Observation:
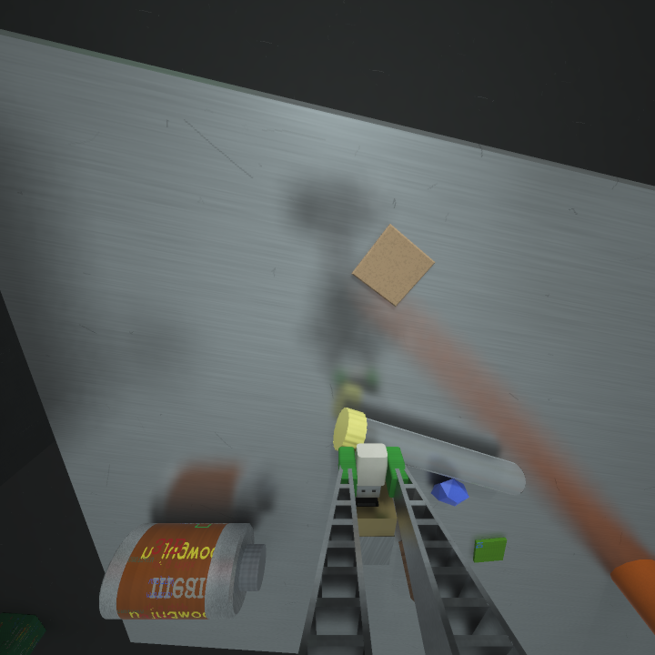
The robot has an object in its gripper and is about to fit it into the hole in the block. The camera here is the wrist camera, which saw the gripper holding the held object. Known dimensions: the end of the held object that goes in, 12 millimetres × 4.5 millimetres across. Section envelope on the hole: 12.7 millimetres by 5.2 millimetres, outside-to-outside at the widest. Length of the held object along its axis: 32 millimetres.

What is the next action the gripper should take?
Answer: It's lined up and straight, so push it straight in.
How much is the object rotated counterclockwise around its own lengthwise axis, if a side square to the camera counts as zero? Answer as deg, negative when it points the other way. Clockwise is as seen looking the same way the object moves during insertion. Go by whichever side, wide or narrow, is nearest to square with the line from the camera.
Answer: 14.3
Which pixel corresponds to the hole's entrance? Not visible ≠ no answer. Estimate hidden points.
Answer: (366,501)
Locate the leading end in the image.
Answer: (367,493)
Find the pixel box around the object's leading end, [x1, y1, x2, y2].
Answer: [355, 489, 379, 498]
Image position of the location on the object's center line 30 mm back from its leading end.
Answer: (371,453)
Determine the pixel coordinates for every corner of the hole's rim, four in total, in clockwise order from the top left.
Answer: (353,496), (377,496), (379,506), (354,506)
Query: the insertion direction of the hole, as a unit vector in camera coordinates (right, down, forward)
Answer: [0.00, 0.91, 0.42]
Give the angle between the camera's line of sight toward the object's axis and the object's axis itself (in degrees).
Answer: 32.4 degrees
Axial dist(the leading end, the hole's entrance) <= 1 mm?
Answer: no
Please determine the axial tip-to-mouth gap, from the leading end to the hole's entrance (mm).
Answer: 6.7 mm
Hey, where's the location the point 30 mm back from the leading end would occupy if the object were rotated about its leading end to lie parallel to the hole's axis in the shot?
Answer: (371,453)
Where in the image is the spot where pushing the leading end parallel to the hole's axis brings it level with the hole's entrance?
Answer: (366,501)
